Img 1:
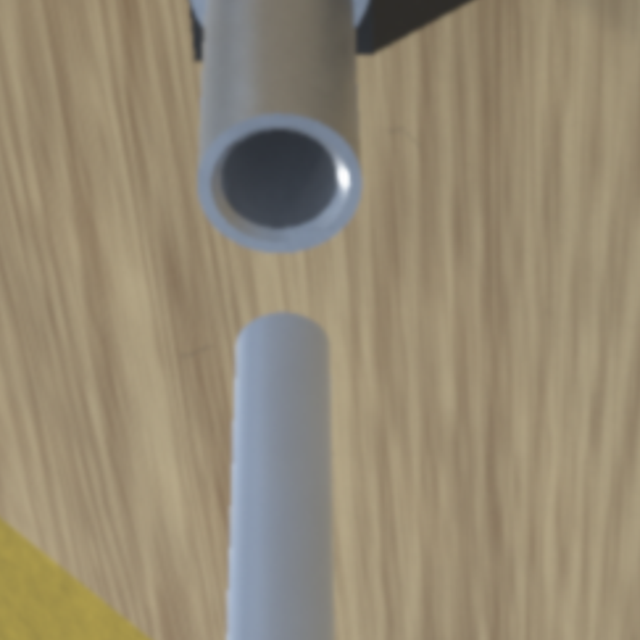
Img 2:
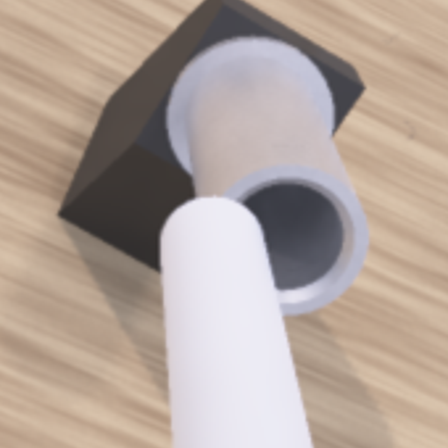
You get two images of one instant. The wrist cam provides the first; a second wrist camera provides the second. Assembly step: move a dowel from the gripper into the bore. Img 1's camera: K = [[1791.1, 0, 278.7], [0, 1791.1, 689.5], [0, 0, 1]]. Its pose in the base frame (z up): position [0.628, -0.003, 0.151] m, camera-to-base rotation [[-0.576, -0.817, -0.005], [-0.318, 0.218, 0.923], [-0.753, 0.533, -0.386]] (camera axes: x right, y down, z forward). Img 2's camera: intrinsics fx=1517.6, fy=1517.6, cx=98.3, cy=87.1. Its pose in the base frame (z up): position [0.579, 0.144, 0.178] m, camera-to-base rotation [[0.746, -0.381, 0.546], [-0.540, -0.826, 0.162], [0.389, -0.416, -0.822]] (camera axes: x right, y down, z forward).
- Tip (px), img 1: [283, 349]
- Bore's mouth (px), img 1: [279, 186]
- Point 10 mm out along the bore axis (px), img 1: [279, 251]
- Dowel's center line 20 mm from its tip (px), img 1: [282, 501]
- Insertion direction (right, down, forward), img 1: [0.00, -0.78, 0.62]
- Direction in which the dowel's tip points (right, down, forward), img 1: [0.01, -0.79, 0.61]
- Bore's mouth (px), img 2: [286, 241]
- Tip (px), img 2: [211, 245]
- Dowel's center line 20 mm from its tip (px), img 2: [226, 347]
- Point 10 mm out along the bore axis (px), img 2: [299, 285]
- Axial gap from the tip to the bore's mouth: 12.4 mm
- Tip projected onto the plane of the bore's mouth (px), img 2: [202, 193]
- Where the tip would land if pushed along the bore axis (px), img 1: [283, 267]

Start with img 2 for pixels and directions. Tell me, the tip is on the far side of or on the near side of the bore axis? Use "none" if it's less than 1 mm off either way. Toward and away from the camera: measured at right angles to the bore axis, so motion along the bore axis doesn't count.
Near side

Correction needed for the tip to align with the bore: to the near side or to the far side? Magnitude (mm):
6.9 mm to the far side

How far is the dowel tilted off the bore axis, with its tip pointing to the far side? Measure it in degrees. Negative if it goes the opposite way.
1

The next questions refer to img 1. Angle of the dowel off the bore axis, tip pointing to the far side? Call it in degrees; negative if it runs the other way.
-1
